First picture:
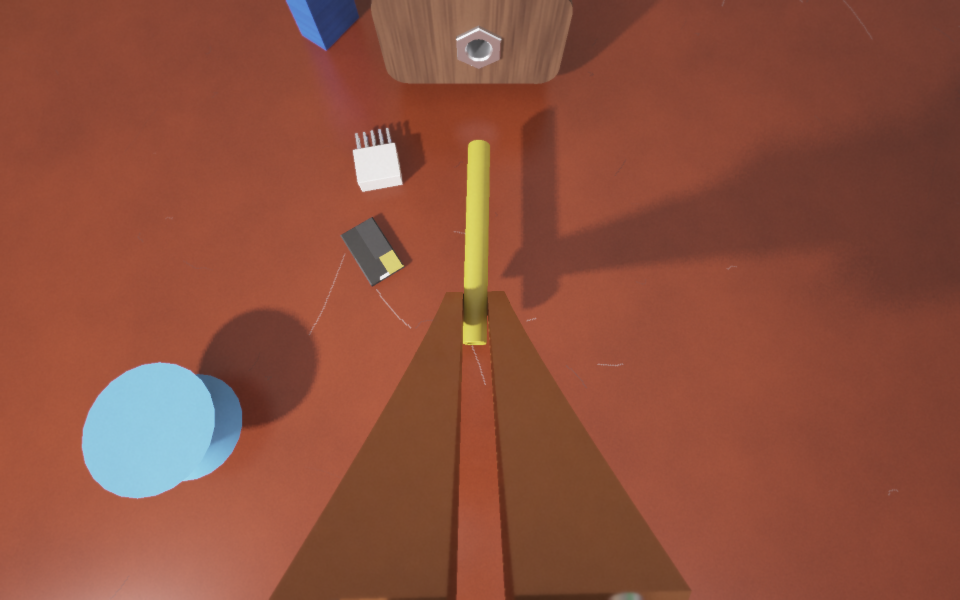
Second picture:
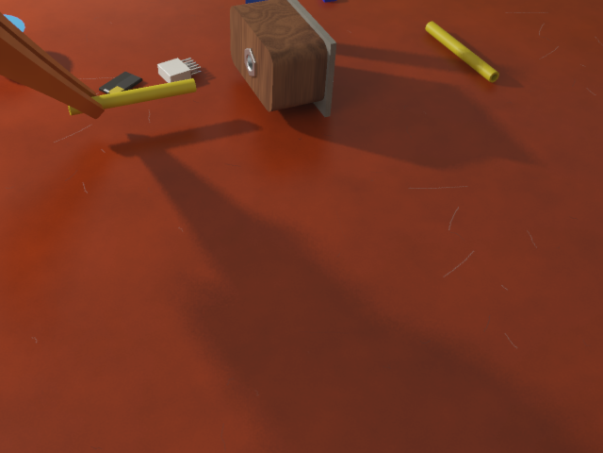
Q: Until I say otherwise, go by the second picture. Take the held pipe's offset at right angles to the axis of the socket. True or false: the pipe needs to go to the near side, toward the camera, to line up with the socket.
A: True

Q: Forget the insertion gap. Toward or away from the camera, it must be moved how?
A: Toward the camera

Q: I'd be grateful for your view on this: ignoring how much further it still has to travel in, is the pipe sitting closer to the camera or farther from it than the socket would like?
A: farther

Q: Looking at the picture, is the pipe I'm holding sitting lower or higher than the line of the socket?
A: lower
